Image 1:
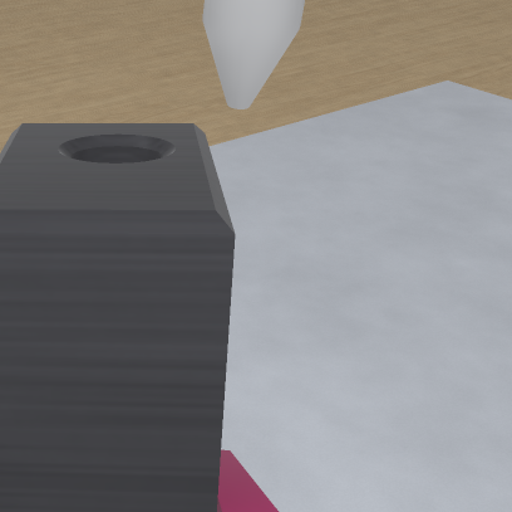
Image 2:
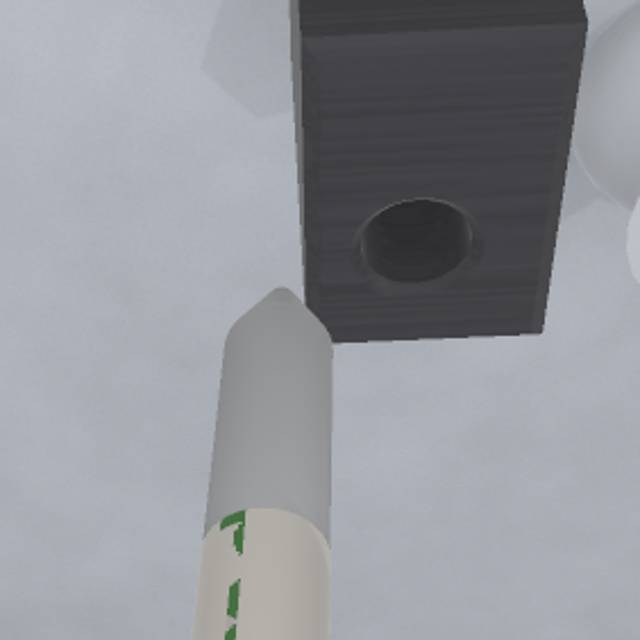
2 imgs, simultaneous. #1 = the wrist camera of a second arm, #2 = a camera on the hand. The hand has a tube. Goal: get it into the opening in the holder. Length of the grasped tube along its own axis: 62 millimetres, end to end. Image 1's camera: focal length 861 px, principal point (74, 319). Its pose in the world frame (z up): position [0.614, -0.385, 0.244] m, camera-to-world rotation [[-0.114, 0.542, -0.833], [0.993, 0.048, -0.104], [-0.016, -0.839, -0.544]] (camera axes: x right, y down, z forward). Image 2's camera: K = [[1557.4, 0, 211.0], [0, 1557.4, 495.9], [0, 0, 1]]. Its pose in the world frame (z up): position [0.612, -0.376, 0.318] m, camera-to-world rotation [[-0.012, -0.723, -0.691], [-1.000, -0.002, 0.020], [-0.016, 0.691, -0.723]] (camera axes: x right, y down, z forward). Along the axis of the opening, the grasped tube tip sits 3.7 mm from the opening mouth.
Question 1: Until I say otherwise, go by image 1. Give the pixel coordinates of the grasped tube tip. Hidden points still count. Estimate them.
(238, 104)
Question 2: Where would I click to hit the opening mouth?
(116, 147)
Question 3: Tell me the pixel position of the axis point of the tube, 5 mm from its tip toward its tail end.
(246, 50)
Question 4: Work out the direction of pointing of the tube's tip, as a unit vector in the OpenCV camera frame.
[-0.03, 0.79, 0.61]
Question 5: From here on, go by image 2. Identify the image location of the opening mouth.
(417, 250)
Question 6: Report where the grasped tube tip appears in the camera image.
(281, 298)
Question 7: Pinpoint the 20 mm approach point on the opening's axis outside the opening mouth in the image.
(440, 439)
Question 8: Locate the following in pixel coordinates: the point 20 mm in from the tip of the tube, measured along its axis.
(272, 452)
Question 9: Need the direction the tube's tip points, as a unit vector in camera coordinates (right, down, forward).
[0.07, -0.64, 0.77]
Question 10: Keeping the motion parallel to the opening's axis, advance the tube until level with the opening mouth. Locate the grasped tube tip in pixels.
(280, 266)
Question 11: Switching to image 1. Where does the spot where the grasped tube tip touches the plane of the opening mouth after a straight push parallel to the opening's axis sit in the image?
(235, 145)
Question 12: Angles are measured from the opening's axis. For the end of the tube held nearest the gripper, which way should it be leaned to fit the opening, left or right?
left
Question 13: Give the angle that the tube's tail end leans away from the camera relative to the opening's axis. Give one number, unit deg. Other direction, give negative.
-12
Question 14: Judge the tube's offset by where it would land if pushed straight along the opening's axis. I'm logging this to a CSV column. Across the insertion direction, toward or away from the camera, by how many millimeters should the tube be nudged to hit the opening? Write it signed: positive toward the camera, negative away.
2
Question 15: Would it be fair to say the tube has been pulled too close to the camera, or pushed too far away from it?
pushed
